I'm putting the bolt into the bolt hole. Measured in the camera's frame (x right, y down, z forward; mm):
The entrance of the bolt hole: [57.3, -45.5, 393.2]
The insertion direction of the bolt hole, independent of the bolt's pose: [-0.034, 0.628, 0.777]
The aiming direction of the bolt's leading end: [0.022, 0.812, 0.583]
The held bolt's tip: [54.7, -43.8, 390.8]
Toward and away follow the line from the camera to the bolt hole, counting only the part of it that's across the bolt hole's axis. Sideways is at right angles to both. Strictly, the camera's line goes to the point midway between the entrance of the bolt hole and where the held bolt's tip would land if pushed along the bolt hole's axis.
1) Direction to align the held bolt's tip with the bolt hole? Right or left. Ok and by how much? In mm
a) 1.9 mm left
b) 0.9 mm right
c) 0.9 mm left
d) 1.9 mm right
d

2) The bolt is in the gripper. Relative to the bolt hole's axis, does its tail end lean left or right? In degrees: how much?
6 degrees left

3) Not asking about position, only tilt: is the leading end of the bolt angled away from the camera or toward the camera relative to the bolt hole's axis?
Toward

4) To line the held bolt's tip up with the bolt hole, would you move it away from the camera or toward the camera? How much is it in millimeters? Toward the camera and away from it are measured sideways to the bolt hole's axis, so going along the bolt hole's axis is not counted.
3.3 mm away
